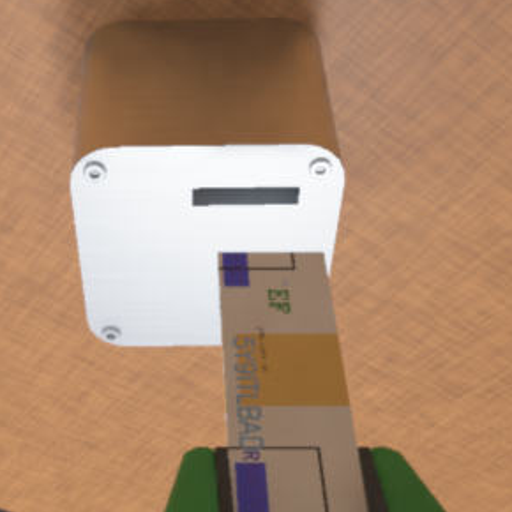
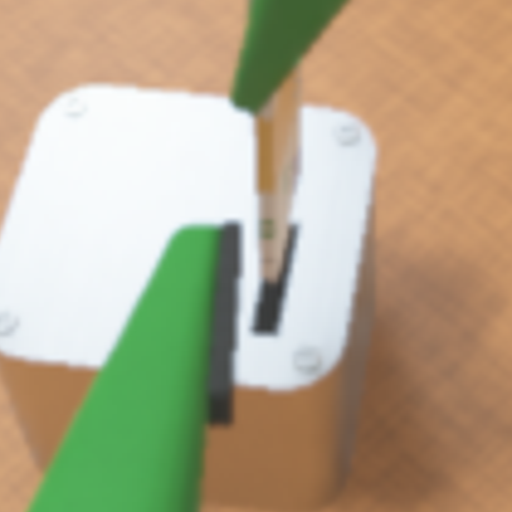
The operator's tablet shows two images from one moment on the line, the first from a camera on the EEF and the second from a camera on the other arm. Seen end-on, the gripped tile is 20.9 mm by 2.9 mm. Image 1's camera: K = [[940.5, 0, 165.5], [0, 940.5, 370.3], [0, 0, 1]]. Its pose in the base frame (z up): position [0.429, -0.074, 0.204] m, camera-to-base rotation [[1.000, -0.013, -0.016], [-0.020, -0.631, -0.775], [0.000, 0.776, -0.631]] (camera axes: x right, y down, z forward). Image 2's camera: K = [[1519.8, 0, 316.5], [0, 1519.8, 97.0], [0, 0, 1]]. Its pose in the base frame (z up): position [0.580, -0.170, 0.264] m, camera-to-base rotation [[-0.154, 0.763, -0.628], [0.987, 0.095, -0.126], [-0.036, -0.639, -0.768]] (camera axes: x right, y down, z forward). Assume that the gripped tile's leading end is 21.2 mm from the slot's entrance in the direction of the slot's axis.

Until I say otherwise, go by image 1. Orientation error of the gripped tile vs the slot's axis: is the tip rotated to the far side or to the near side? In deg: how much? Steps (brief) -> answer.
If it were straight, the gripped tile would be seen about 44° from end-on
It's seen about 42° from end-on
Its rear end leans 44 - 42 = 2° to the near side, so its tip points to the far side
Answer: Far side, 2°
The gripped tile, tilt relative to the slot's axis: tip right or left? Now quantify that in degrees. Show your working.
Tip at (270, 256)
50 mm back along its center line: (293, 462)
If it were straight, that would be at (291, 469)
The difference has a component of 2.1 px right
At about 6.19 px/mm, that's 2.1 / 6.19 = 0.3 mm
Its rear end leans asin(0.3 / 50) = 0° that way
Answer: 0°
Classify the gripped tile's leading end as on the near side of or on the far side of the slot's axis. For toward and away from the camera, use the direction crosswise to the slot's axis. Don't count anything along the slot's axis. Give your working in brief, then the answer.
Image 1: tip at (270, 256), slot at (245, 196)
Image 2: tip at (280, 223), slot at (275, 277)
Let g be the gap along the axis, d the offset away from image 1's camera, and s the offset to the right in image 1
s ≈ 3.9 mm
In image 1 it looks 12.1 mm out along the axis: 0.65 g + 0.76 d - 0.01 s = 12.1
In image 2 it looks 1.6 mm across the axis (right is positive): -0.99 d - 0.14 s = 1.6
Solving: g = 21.2 mm, d = -2.2 mm
Answer: Near side
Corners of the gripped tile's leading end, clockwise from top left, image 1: (217, 250), (323, 250), (322, 261), (216, 261)
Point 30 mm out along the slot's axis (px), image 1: (253, 298)
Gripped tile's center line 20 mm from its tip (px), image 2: (279, 145)
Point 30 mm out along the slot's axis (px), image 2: (264, 169)
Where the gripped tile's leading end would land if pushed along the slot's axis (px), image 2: (287, 296)
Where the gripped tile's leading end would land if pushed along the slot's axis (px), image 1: (263, 186)
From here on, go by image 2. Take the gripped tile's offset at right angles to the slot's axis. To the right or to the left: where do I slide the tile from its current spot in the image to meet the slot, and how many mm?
To the left, 1.7 mm
